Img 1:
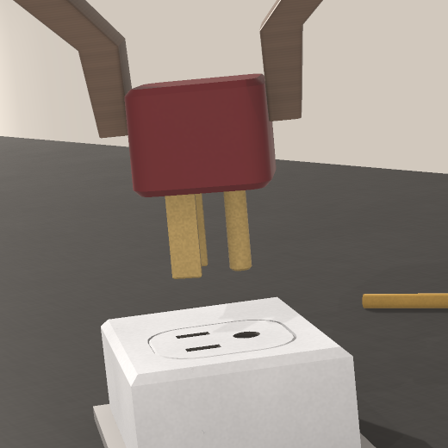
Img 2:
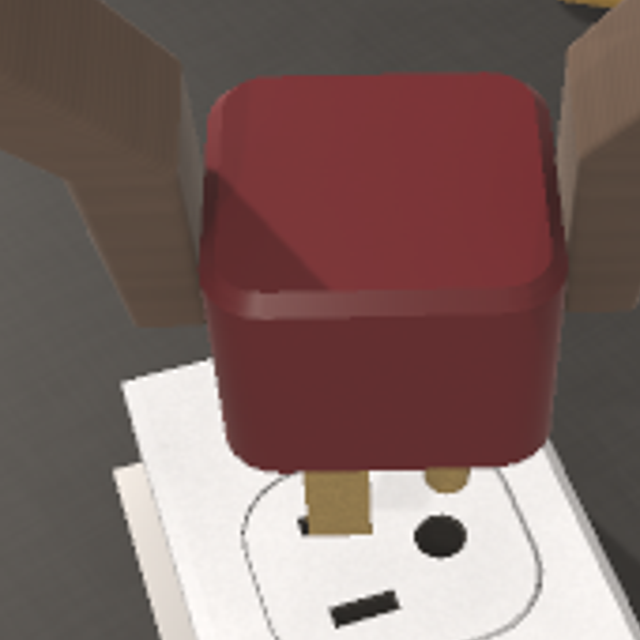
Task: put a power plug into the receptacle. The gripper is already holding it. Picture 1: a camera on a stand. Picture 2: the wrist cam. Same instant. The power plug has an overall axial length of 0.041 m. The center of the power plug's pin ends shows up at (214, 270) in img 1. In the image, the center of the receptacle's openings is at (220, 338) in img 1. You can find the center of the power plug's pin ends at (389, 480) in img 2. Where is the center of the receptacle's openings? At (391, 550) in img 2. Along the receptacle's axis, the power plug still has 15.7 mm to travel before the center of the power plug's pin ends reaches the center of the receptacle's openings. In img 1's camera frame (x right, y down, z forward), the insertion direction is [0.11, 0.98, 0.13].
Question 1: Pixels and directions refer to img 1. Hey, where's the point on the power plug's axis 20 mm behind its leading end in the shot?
(206, 180)

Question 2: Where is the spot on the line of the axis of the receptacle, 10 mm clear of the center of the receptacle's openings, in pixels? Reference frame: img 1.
(216, 294)

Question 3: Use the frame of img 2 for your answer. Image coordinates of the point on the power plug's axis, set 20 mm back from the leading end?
(386, 351)

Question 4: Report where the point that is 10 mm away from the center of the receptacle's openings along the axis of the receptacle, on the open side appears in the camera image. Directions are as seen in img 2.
(388, 498)

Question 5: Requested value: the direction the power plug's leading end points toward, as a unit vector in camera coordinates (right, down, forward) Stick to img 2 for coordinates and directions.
[-0.01, 0.57, 0.82]

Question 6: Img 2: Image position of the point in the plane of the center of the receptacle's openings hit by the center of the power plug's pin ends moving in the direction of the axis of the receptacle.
(394, 563)

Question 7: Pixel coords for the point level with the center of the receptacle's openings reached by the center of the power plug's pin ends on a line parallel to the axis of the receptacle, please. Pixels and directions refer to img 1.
(221, 340)

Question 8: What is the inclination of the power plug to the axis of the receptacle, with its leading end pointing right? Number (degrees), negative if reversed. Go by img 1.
-1

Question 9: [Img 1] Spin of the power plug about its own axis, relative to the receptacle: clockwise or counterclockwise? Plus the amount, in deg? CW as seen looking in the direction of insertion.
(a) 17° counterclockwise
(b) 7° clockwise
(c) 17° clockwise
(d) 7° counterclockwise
c

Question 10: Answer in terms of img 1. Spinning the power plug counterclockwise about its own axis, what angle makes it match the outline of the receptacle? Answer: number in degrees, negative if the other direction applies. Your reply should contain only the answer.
17

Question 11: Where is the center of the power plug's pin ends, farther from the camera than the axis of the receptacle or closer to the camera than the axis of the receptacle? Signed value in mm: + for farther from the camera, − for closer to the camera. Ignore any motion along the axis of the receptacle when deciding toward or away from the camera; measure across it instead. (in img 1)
-1.8

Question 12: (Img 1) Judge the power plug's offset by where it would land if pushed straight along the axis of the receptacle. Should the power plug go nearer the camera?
No
